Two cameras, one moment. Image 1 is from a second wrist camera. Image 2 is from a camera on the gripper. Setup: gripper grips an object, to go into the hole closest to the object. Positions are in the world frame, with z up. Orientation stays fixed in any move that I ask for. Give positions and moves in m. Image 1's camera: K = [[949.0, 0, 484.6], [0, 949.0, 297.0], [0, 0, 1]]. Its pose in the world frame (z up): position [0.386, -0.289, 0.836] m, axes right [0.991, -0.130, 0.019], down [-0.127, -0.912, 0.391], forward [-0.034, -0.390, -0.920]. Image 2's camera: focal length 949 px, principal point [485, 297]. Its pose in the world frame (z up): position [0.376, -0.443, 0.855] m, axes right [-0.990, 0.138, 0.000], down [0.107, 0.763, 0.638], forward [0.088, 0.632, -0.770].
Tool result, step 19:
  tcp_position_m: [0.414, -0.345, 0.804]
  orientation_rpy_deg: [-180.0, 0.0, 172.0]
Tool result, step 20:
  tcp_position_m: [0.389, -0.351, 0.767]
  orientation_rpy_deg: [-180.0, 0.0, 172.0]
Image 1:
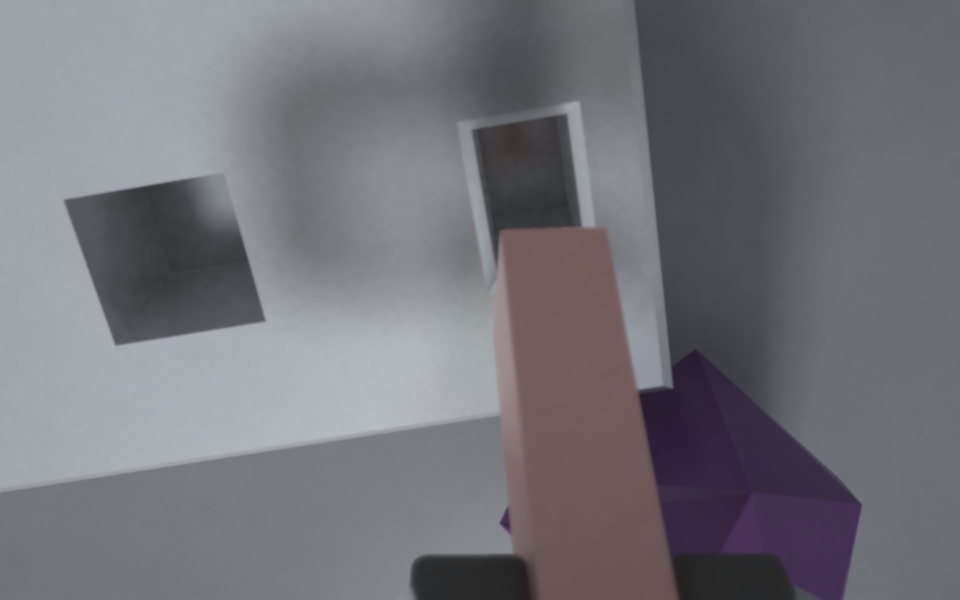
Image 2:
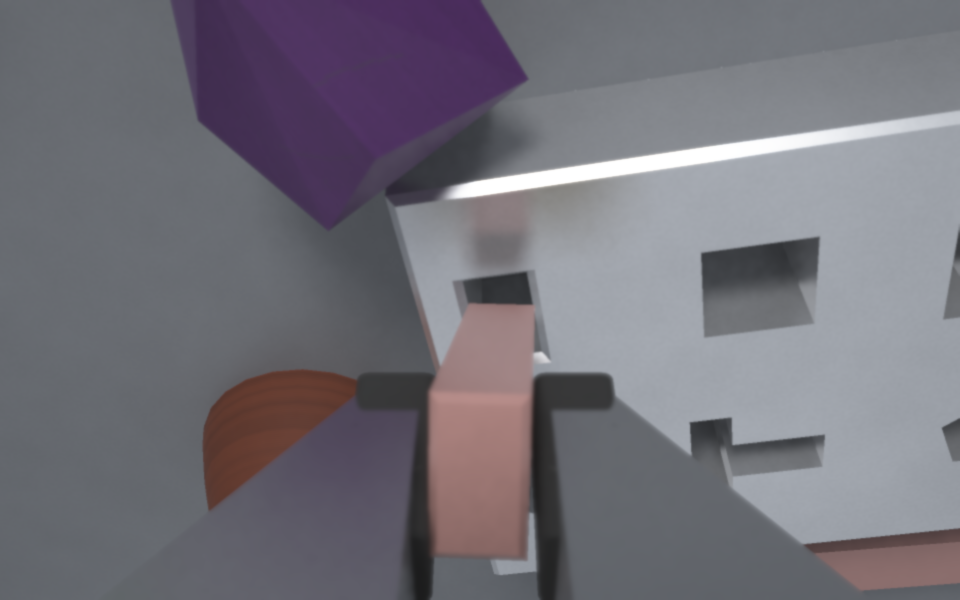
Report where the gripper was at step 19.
[0.414, -0.345, 0.804]

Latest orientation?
[-180.0, 0.0, 172.0]

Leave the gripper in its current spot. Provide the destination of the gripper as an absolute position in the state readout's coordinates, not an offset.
[0.389, -0.351, 0.767]
